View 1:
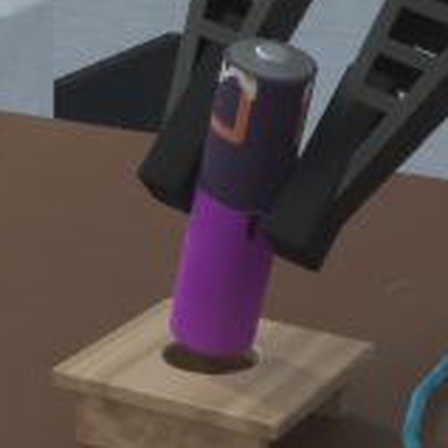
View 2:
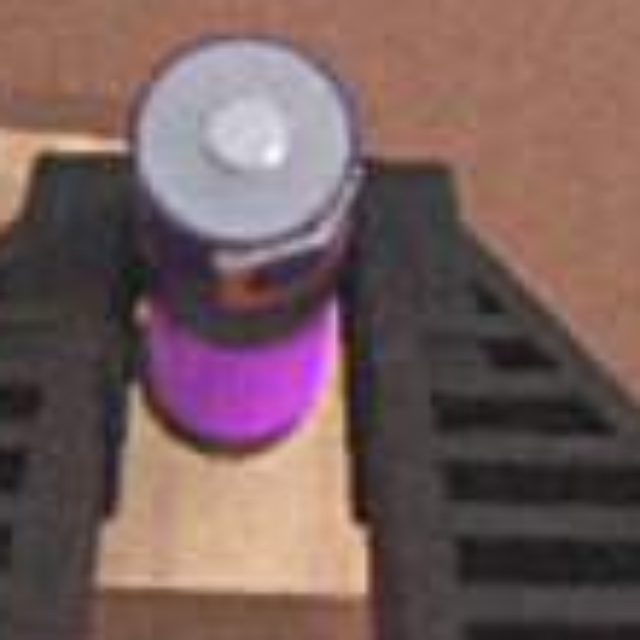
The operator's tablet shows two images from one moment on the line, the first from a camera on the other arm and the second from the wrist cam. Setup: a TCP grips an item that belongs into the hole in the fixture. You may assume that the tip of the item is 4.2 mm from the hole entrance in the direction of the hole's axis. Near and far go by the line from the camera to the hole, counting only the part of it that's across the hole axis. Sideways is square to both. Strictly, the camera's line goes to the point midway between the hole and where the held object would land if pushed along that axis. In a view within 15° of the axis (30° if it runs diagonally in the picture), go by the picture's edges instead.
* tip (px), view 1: (211, 330)
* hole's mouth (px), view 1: (211, 354)
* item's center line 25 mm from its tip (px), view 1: (240, 199)
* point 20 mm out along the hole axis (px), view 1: (215, 237)
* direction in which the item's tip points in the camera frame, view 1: [-0.19, 0.87, 0.45]
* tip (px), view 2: (238, 353)
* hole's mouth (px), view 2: (225, 363)
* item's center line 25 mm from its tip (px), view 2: (240, 261)
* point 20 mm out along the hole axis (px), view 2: (289, 328)
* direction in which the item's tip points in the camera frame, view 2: [-0.03, 0.34, 0.94]
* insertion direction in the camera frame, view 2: [-0.26, 0.21, 0.94]
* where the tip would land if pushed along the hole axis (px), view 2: (225, 360)
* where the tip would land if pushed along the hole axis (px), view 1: (211, 354)

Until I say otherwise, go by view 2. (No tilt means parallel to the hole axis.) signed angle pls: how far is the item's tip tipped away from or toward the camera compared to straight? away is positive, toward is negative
+8.4°

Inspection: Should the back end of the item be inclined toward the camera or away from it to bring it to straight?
The back end should be inclined 8.4° away from the camera.

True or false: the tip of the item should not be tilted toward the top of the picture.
False

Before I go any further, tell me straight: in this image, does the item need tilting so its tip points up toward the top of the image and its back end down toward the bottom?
Yes

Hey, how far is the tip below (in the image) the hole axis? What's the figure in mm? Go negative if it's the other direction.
0
